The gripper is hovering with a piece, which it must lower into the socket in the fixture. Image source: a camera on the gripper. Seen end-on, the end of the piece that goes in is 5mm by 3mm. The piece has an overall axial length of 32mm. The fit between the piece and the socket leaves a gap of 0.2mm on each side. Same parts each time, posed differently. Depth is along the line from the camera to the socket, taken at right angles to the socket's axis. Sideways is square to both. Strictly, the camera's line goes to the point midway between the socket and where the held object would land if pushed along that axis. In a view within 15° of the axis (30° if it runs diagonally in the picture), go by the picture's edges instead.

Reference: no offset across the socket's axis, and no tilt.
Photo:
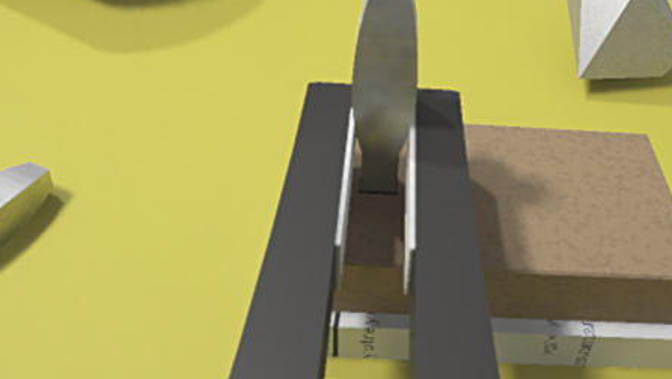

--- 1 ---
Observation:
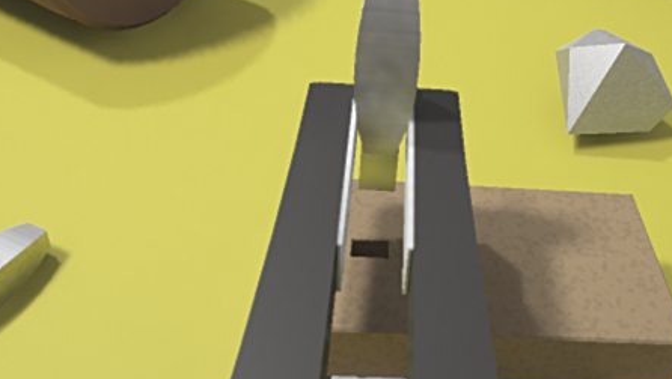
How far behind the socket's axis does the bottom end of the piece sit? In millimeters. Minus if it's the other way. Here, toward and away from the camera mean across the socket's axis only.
1
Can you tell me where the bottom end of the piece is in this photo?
(377, 184)

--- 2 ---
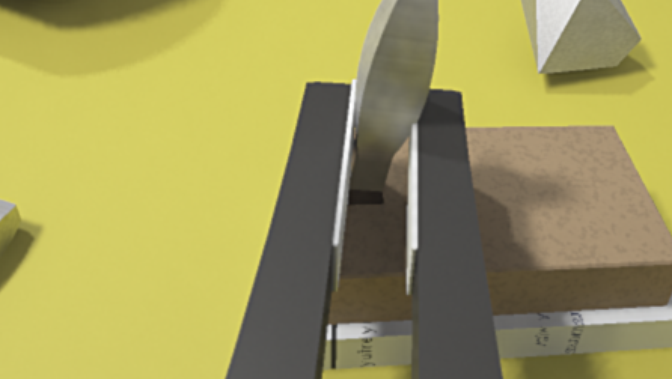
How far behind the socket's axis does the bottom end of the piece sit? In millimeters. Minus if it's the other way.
0
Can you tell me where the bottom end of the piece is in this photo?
(364, 182)

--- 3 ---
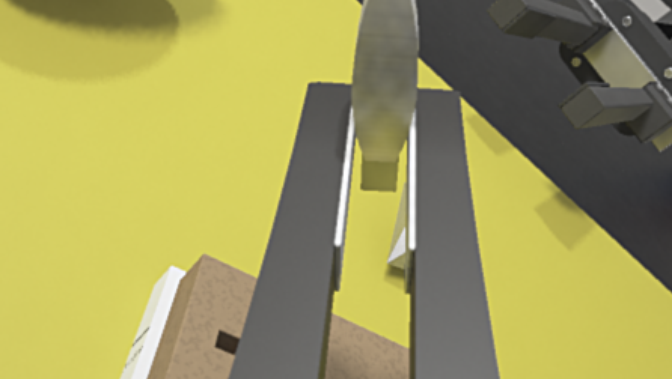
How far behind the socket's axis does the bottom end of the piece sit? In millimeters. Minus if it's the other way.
-1
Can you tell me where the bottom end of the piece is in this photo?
(378, 184)

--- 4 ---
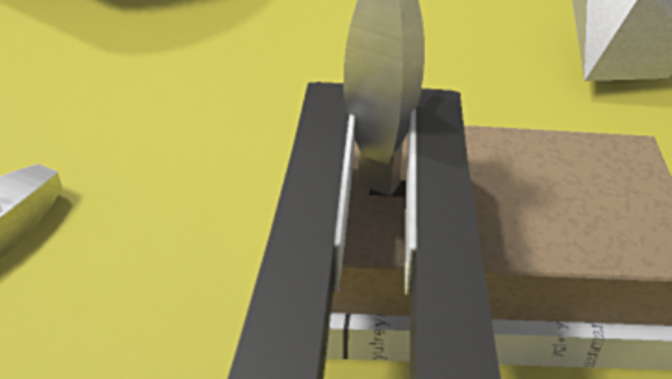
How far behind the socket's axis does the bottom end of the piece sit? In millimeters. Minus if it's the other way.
0
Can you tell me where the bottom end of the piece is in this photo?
(379, 184)

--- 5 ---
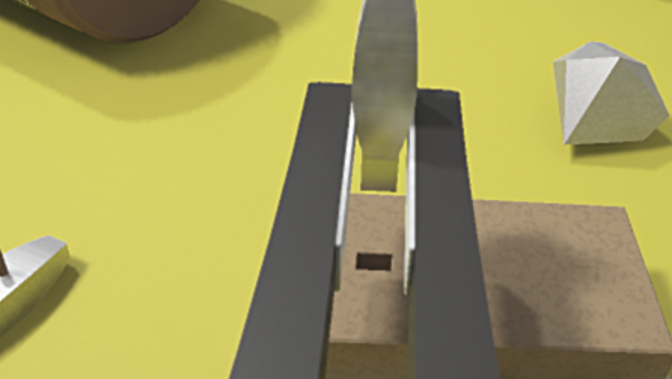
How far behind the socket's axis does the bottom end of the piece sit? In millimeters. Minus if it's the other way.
0
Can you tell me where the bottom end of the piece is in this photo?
(378, 184)

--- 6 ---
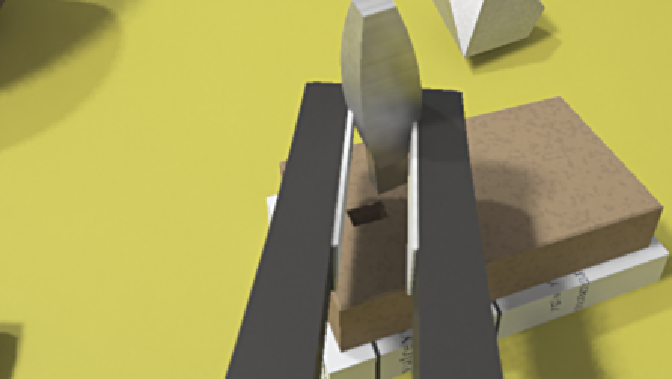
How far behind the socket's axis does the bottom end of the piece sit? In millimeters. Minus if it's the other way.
1
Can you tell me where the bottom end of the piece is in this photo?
(389, 181)

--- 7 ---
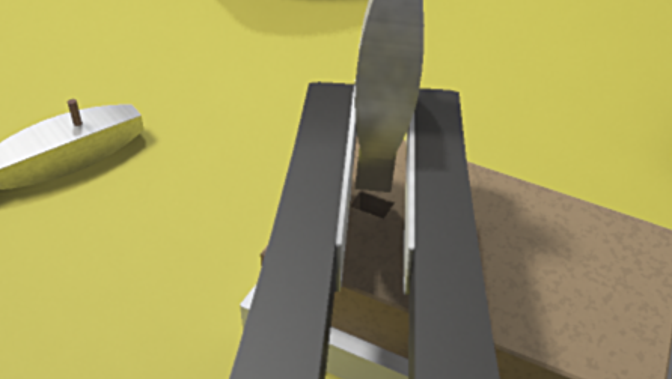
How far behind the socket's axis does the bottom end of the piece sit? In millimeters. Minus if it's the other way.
0
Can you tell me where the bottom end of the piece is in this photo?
(373, 184)
